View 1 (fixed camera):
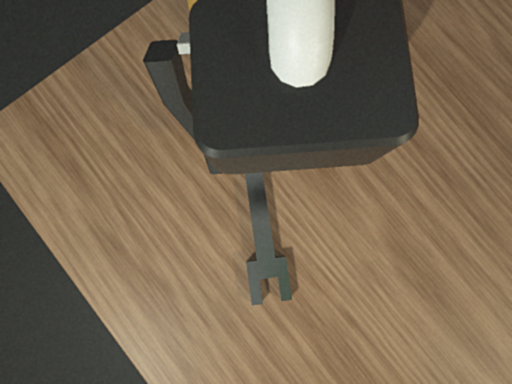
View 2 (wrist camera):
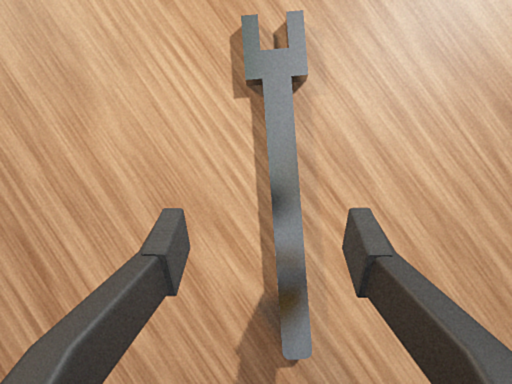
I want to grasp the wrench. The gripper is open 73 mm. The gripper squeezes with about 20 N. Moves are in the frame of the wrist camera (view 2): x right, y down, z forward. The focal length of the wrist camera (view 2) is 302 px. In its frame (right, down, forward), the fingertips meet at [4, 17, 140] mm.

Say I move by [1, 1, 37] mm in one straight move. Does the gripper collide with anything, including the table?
Yes.

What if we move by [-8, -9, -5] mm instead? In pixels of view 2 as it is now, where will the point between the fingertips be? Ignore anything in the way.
[248, 210]
